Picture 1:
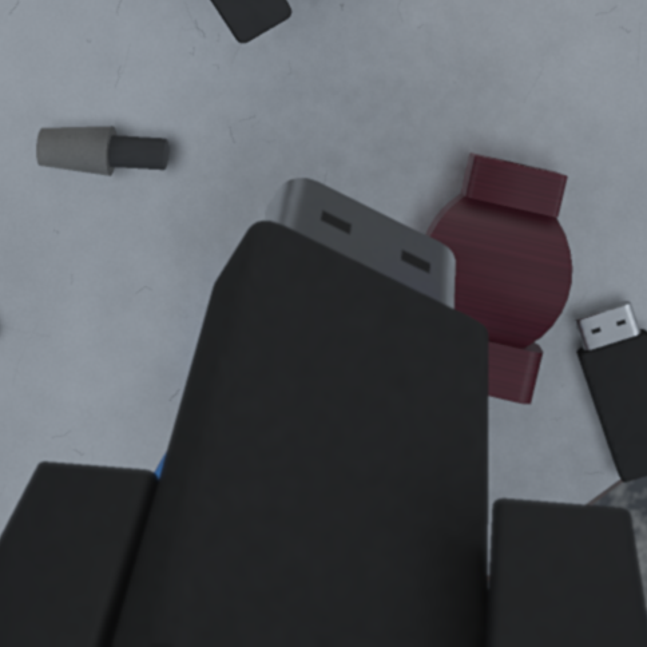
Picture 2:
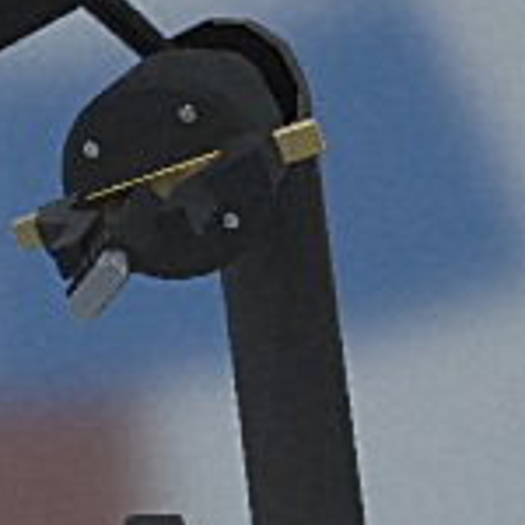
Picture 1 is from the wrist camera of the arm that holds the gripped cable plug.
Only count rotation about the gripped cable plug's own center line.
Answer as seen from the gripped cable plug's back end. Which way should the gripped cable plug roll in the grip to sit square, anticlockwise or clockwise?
anticlockwise
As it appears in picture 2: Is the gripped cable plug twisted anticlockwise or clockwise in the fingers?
anticlockwise
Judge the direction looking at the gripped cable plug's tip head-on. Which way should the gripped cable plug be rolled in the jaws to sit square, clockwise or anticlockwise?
clockwise
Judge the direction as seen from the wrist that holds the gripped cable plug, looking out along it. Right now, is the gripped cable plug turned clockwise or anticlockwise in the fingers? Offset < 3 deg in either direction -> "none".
clockwise
